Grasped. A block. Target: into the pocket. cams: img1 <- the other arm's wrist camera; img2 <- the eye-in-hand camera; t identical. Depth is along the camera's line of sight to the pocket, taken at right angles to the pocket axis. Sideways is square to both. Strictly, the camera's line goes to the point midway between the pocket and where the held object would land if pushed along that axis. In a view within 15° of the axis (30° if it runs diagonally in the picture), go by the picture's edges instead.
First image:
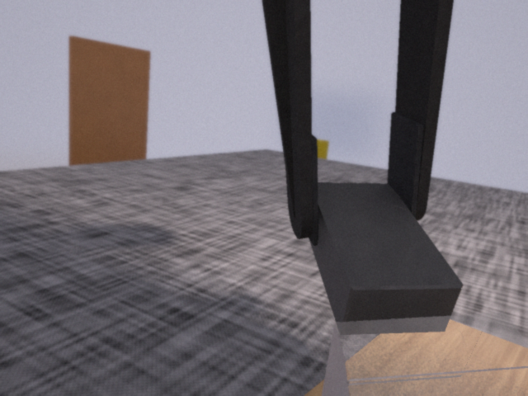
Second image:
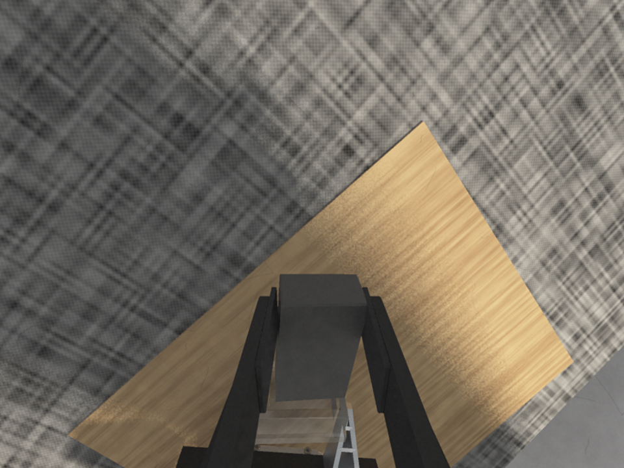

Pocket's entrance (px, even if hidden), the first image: (408, 354)
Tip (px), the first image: (401, 312)
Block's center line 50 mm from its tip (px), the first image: (352, 214)
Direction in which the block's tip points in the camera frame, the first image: [0.11, 0.51, -0.86]
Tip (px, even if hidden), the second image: (308, 381)
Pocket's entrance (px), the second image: (303, 387)
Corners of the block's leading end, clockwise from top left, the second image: (276, 367), (336, 365), (342, 397), (276, 401)
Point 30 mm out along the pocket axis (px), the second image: (308, 352)
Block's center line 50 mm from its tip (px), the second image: (319, 305)
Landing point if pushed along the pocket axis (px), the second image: (306, 394)
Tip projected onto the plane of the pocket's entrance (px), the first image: (416, 345)

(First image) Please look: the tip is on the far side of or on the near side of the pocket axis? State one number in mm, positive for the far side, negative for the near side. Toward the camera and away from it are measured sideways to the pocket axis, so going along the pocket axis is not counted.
-2.3

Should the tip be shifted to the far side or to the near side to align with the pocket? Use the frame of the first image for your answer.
Far side

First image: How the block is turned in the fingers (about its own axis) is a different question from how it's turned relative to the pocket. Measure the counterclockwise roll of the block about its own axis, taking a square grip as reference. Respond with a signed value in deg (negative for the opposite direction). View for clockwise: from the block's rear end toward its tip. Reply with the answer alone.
7

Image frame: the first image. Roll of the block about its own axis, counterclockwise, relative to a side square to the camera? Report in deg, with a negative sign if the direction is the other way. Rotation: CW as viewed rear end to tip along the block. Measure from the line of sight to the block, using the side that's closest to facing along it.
32

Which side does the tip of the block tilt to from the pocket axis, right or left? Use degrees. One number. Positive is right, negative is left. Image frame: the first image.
2

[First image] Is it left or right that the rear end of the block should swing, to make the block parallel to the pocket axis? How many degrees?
Right, 2 deg

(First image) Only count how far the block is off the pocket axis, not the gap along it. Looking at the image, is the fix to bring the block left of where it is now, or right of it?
The fix is to bring it left.

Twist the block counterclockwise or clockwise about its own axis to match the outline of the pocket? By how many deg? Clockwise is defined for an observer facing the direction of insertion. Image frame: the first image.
Clockwise, 3 deg

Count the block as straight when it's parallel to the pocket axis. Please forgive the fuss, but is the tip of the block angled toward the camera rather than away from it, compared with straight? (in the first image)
Yes

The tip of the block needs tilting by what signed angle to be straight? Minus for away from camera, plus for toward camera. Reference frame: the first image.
-3°
